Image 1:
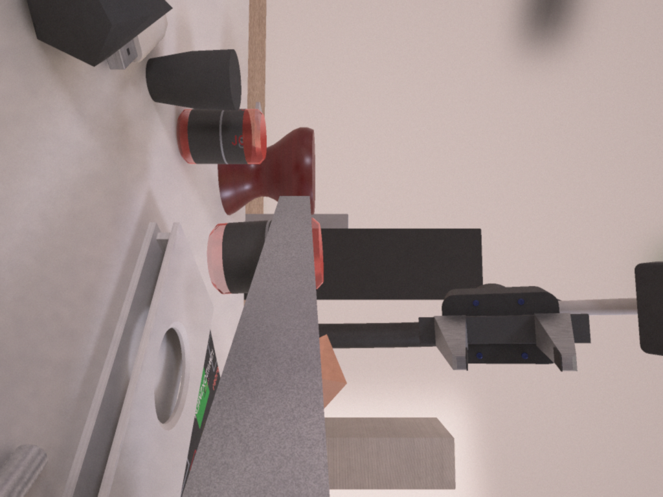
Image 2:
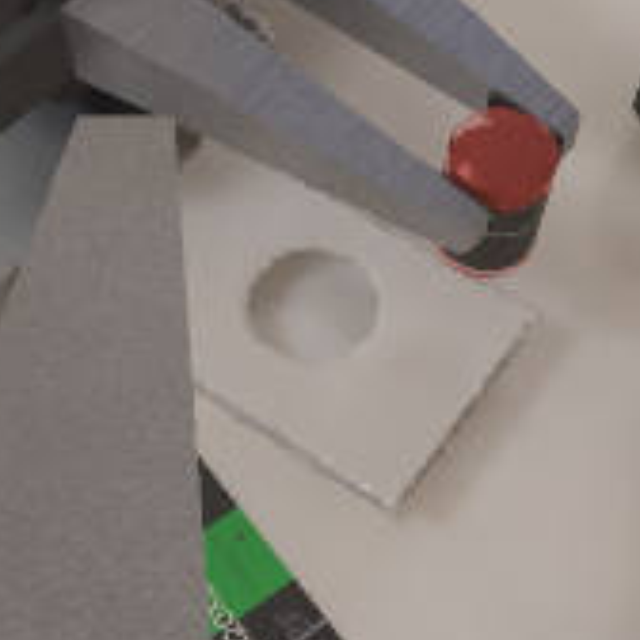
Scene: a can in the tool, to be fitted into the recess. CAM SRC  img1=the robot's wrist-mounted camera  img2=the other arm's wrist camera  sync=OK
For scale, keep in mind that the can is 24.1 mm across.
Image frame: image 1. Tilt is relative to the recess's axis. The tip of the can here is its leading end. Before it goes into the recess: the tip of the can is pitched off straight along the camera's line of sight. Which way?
Away from the lens

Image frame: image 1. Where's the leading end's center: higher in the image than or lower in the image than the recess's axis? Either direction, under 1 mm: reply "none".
Higher

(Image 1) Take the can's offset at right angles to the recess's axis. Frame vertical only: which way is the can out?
Toward the top

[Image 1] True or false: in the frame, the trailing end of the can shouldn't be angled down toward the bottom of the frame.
False

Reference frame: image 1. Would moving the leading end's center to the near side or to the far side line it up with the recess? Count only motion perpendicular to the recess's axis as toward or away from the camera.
Far side
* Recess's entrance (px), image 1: (174,374)
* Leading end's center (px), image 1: (215,259)
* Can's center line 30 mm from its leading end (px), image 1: (303,253)
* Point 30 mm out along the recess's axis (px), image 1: (259,374)
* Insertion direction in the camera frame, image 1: [-1.00, 0.00, 0.00]
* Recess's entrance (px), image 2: (313,300)
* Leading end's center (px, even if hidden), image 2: (481,241)
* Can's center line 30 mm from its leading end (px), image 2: (500,162)
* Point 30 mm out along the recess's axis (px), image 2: (310,234)
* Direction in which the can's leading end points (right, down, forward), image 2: [0.00, 0.49, 0.87]
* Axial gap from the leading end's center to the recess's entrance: 15.8 mm
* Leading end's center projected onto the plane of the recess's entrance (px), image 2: (475,276)
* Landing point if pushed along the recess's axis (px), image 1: (169,259)

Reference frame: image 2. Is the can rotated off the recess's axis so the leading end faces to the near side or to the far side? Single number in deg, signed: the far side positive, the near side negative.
-2

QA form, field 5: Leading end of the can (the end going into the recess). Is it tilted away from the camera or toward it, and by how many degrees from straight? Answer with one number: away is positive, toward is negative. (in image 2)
-2°
